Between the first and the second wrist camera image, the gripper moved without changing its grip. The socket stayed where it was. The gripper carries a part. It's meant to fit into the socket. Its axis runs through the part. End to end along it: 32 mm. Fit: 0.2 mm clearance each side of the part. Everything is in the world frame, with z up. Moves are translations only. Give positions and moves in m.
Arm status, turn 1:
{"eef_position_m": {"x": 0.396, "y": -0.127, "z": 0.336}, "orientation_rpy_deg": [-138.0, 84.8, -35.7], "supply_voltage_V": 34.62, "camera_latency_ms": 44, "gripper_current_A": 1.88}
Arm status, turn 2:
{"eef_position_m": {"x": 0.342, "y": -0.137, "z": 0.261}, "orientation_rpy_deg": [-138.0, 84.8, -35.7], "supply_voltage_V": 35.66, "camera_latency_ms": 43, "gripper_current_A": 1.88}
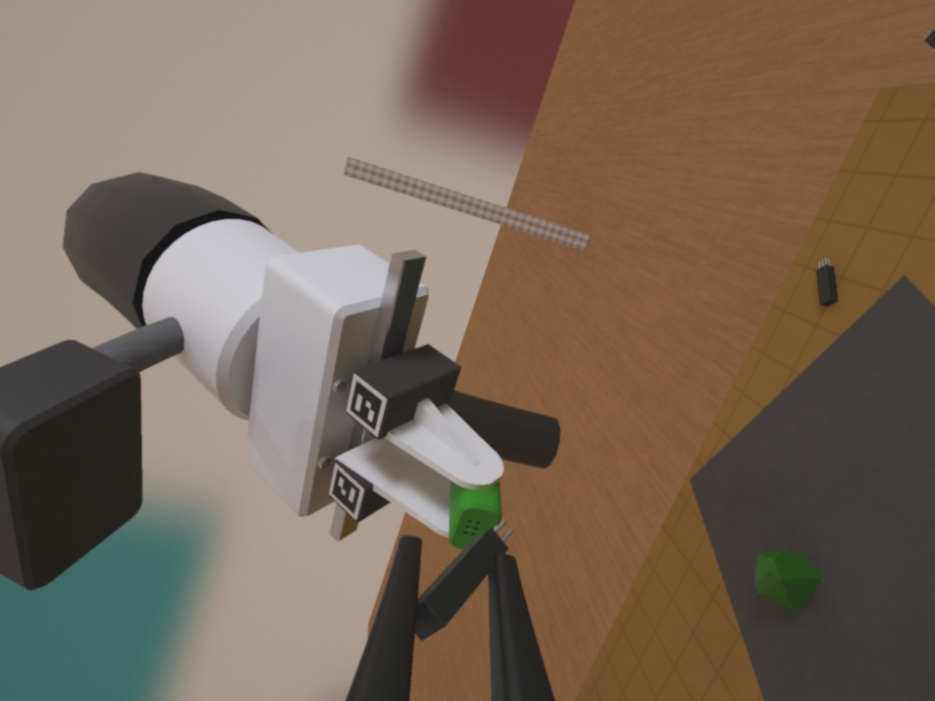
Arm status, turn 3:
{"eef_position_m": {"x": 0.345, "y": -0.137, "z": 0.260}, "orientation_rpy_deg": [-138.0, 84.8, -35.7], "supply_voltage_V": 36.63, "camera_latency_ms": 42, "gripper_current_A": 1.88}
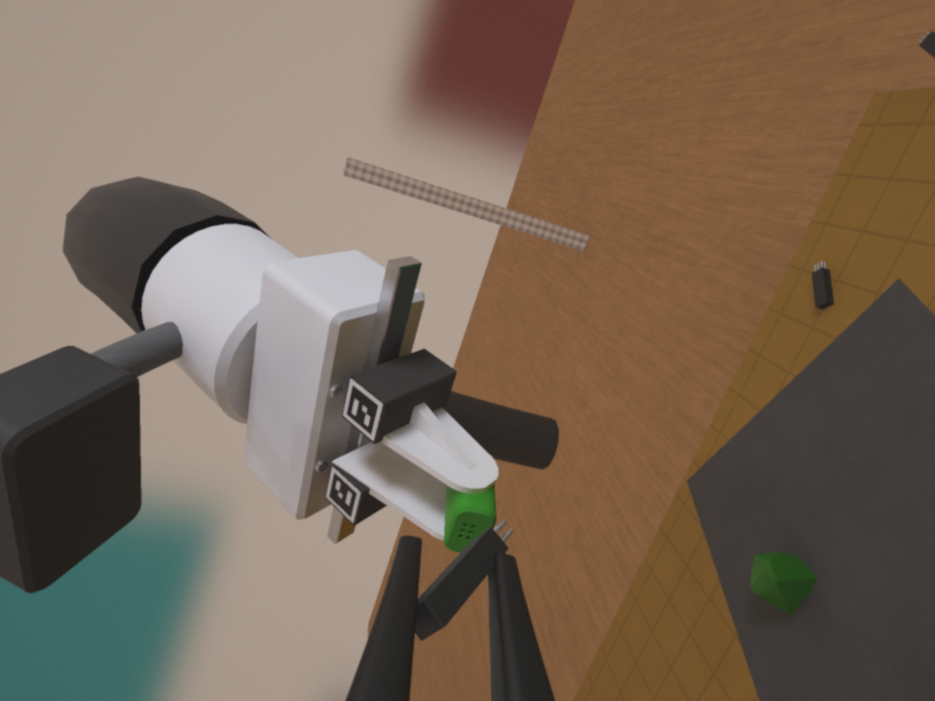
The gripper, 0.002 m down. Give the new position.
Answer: {"x": 0.345, "y": -0.137, "z": 0.258}
